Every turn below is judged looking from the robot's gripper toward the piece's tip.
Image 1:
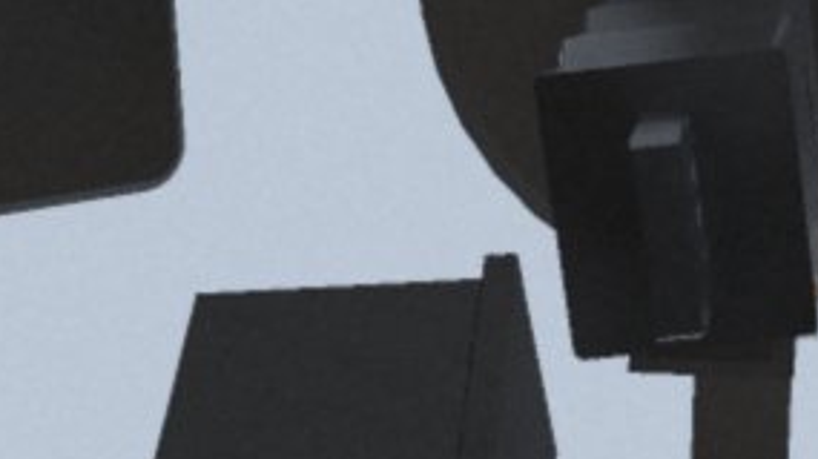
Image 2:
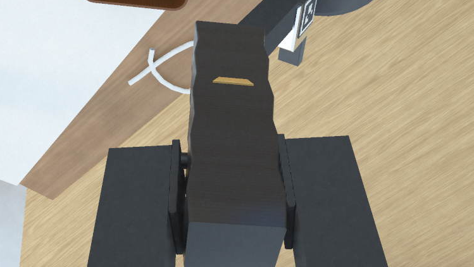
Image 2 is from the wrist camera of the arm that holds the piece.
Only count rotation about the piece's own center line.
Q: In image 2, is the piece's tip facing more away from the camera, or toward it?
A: away

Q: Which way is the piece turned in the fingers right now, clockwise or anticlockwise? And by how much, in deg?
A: 9° clockwise

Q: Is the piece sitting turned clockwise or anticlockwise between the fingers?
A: clockwise
